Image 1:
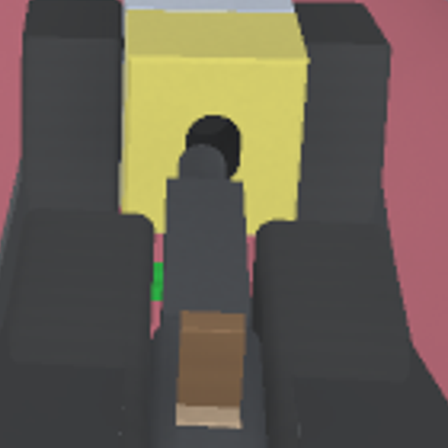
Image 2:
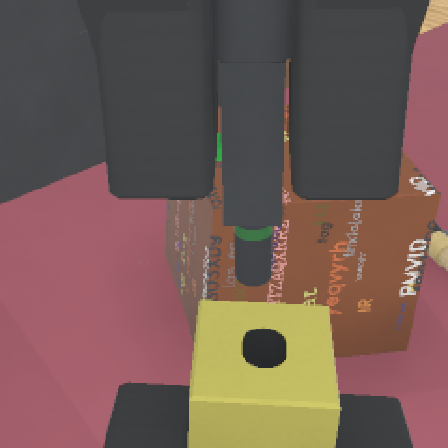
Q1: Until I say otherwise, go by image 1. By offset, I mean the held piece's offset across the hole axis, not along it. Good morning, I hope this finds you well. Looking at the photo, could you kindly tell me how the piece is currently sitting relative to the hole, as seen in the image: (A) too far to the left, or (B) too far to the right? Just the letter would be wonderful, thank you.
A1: A

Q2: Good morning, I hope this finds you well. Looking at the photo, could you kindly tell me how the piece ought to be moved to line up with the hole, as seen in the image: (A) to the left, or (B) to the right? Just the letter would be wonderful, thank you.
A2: B

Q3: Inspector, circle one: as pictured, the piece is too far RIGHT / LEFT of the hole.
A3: Left

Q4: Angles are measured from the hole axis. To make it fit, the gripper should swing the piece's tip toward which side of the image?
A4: Left

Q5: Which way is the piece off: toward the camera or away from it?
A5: Toward the camera, 2.8 mm.

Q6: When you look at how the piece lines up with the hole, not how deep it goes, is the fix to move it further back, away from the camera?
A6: Yes
